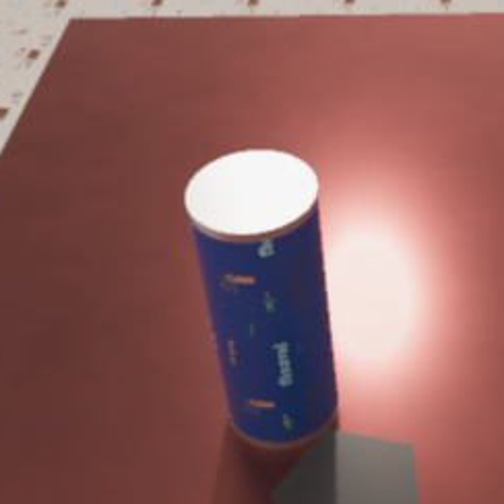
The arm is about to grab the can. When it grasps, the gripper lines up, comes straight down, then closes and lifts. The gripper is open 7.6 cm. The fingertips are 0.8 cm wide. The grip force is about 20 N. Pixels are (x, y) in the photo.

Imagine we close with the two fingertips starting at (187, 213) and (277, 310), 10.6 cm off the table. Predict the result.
It's held firmly, and lifts cleanly.
